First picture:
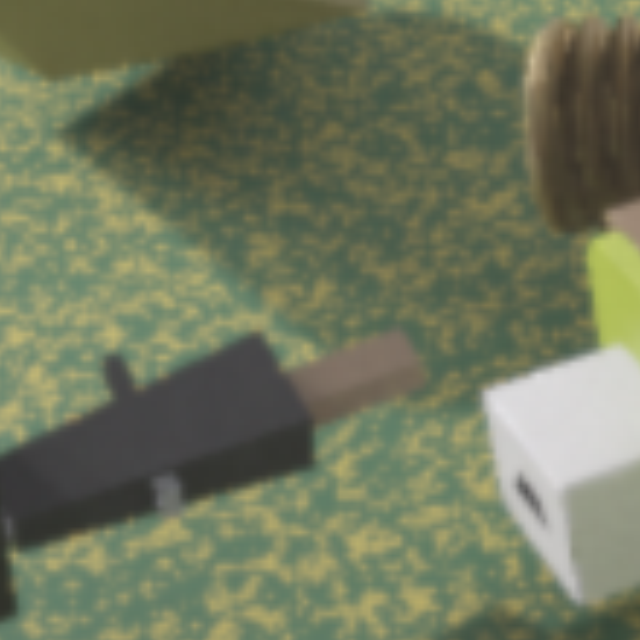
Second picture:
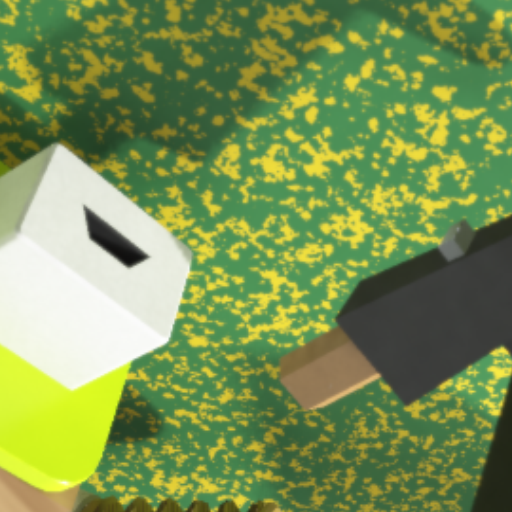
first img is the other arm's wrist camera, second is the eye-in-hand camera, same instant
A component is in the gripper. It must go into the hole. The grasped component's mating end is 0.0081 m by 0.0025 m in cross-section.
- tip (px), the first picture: (410, 351)
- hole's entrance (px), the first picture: (530, 498)
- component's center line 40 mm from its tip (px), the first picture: (49, 489)
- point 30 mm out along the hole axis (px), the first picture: (241, 602)
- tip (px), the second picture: (296, 389)
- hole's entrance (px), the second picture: (113, 242)
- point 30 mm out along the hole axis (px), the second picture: (325, 121)
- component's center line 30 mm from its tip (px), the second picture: (492, 284)
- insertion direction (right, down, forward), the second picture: [-0.83, 0.40, 0.39]
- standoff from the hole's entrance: 2.1 mm
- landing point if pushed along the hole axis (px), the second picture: (283, 395)
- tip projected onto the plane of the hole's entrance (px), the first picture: (428, 345)
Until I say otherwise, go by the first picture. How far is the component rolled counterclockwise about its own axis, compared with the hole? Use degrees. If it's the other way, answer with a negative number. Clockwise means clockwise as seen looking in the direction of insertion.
-20
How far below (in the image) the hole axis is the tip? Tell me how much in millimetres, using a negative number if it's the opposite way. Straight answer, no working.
-18.1
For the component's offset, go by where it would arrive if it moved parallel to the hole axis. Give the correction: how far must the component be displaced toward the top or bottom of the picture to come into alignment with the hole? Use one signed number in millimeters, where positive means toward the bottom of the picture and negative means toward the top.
+18.1 mm
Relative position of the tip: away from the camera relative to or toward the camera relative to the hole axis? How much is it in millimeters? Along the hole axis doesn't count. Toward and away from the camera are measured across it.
away, 21.1 mm
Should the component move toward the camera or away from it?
toward
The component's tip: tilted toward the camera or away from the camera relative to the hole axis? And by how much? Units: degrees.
away, 3 deg
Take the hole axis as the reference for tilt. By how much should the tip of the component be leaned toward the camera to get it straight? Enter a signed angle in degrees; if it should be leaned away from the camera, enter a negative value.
3°
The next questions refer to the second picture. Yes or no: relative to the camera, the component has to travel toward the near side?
Yes
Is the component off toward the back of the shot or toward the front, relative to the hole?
Toward the back
